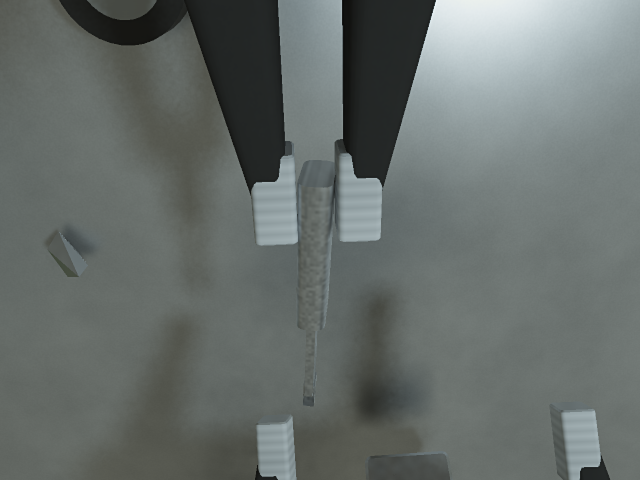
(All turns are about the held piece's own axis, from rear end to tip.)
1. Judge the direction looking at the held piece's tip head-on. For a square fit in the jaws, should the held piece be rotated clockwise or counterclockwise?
Clockwise

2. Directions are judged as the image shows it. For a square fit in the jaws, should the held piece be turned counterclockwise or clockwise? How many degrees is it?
Counterclockwise, 8 deg

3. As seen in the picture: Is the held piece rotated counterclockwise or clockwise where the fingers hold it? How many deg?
Clockwise, 8 deg

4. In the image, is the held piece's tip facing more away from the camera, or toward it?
Away
